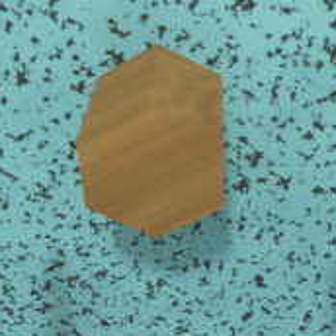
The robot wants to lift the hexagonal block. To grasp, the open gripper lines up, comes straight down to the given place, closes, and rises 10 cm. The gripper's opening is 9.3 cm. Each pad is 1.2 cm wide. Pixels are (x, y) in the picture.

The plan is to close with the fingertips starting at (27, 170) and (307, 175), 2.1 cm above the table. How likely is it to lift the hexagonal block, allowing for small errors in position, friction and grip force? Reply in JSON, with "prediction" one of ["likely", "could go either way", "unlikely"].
{"prediction": "likely"}
